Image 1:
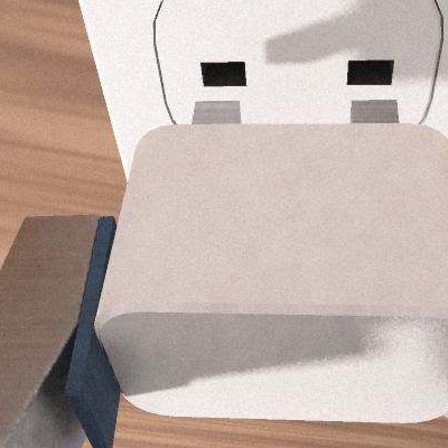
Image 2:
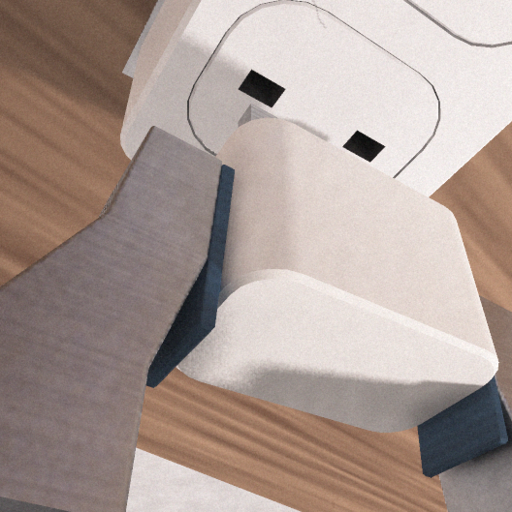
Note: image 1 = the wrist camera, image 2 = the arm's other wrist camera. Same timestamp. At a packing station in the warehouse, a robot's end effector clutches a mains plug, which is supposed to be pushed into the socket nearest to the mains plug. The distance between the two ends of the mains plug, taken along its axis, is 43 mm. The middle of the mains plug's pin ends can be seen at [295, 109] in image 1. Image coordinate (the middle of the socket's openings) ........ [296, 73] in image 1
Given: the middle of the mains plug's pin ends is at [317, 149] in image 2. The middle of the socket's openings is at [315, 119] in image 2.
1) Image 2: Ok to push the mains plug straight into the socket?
Yes. It's lined up and straight, so guide it straight in.

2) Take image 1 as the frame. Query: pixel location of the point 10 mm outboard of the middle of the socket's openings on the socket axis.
[294, 116]

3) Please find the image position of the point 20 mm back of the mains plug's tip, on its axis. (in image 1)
[291, 212]

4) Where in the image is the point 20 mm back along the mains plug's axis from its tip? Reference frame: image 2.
[326, 234]

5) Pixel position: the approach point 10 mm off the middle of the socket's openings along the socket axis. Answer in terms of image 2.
[318, 155]

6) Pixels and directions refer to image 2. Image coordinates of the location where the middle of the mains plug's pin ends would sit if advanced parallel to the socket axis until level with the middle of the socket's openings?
[314, 119]

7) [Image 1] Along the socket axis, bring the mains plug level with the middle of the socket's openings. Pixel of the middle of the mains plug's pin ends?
[296, 73]
